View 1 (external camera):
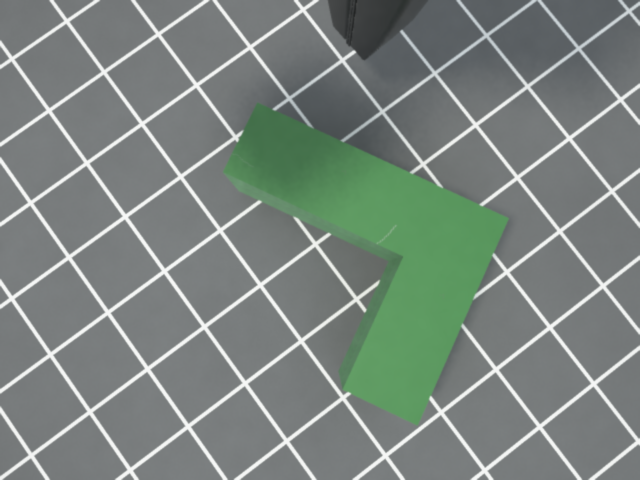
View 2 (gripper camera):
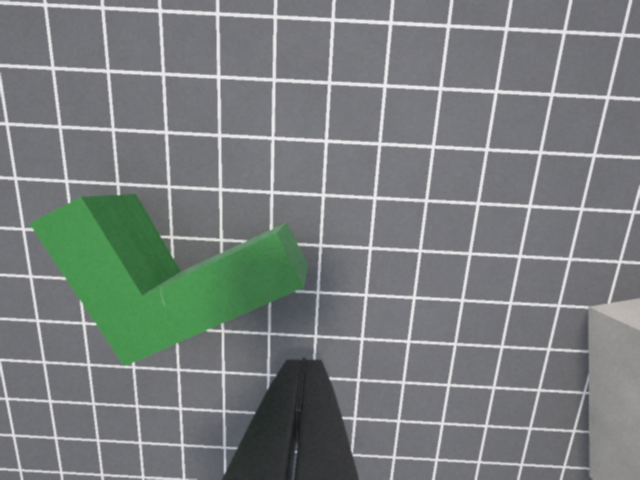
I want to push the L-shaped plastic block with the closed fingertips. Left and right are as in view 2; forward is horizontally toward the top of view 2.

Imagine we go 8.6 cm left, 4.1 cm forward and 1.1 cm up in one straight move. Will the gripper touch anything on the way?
Yes
